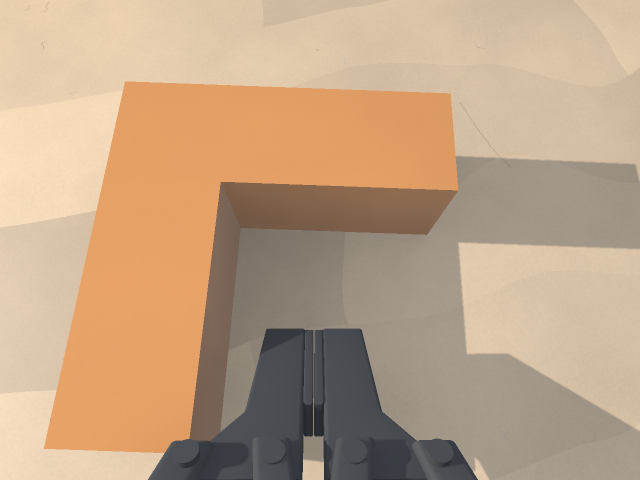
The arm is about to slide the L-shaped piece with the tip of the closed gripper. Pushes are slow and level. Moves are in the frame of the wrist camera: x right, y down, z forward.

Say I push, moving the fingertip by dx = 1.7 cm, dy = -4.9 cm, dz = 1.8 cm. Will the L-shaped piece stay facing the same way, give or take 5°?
No

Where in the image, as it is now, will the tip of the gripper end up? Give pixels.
[373, 162]

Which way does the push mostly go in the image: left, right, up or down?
up

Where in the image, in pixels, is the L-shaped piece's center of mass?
[240, 221]

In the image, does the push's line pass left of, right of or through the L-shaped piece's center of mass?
Right of it
